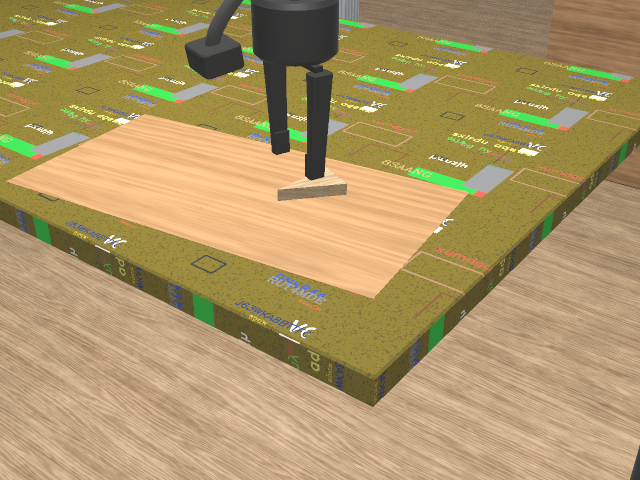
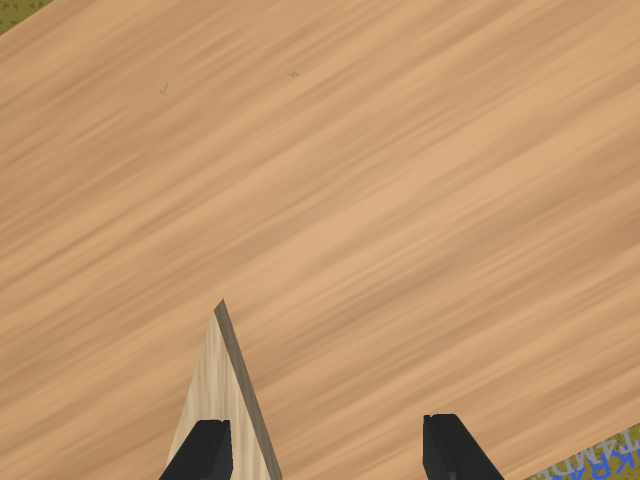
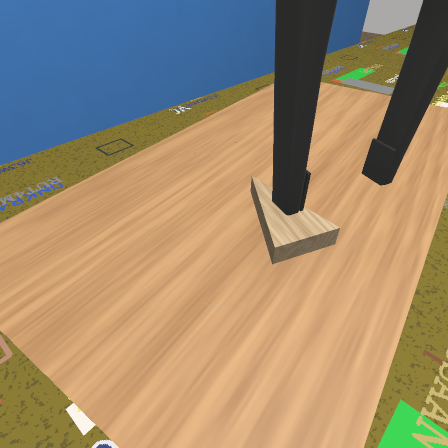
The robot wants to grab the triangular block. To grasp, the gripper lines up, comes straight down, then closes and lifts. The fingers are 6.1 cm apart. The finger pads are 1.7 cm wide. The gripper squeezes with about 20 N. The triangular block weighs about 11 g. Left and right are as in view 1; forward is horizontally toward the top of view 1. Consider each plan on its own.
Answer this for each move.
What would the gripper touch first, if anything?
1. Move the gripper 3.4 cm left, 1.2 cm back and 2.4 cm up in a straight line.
Nothing
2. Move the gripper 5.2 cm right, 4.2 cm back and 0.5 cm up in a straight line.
Nothing
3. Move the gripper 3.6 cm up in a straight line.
Nothing
